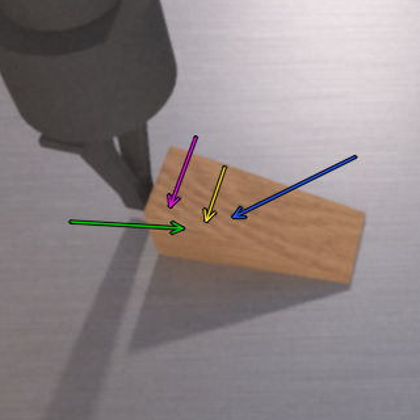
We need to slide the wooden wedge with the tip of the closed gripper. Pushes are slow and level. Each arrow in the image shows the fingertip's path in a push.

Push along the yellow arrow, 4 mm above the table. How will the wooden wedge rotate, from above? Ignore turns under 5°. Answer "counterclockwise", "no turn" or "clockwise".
counterclockwise

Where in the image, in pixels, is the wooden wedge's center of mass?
(233, 216)

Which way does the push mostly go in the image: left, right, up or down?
down

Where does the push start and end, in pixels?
From (224, 166) to (206, 221)
